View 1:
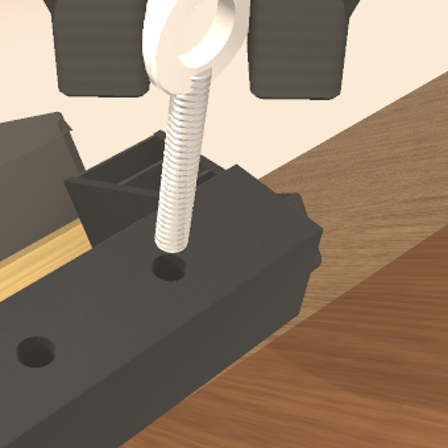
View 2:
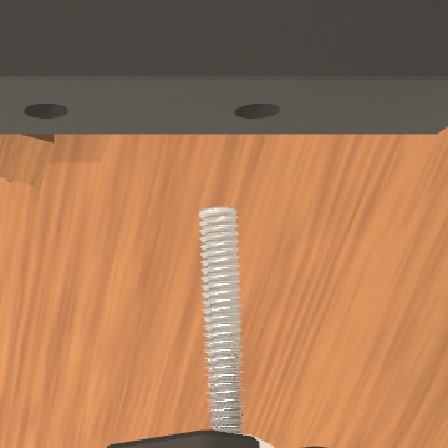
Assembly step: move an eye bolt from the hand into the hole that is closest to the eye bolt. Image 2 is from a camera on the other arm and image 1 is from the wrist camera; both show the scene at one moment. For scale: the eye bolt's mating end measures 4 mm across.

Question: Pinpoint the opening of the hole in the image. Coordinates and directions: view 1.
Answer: [169, 267]
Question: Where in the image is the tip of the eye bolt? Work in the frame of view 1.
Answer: [171, 241]
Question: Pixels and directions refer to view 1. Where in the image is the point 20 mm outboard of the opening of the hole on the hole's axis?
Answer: [184, 146]
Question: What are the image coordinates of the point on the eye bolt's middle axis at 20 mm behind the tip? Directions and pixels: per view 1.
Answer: [188, 103]
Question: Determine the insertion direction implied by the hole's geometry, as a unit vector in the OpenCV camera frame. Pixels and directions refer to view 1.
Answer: [-0.12, 0.64, 0.76]
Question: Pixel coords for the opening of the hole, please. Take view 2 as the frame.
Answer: [257, 111]
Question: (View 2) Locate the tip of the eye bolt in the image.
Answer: [218, 210]
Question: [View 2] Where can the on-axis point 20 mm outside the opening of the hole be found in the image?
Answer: [266, 307]
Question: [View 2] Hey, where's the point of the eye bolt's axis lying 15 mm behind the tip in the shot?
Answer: [223, 357]
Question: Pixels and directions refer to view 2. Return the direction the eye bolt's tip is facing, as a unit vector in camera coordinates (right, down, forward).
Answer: [0.00, -0.98, 0.19]
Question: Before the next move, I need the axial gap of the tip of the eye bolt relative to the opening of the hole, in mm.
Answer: 9.6
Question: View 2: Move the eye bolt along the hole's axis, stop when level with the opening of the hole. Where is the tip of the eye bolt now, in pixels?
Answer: [214, 120]
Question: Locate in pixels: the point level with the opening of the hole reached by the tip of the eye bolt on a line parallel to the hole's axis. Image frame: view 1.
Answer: [164, 295]
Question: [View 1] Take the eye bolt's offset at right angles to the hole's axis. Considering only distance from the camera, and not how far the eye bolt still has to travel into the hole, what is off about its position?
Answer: It is too close to the camera
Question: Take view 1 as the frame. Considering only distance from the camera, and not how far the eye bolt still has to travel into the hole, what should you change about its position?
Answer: Move it farther from the camera
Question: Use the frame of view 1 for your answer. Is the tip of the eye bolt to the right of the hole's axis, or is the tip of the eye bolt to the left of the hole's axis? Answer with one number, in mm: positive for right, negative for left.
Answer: -0.2
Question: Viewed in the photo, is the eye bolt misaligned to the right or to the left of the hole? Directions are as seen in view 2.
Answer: Left
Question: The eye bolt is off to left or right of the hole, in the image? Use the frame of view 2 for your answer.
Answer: Left
